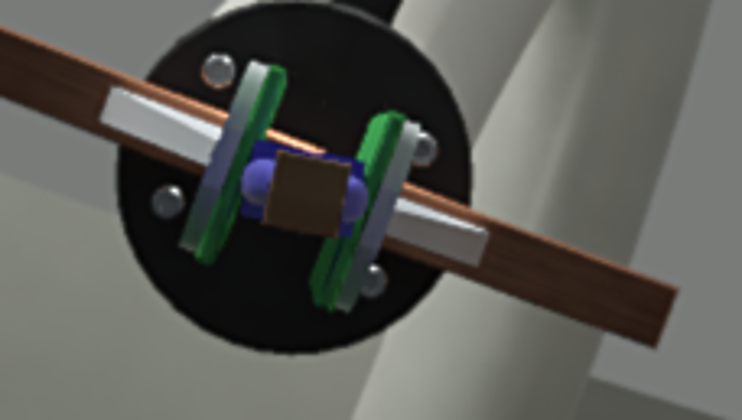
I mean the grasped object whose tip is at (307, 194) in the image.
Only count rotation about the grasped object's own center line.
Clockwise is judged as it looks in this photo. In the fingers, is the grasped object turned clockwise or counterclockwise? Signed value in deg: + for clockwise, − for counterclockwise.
-10
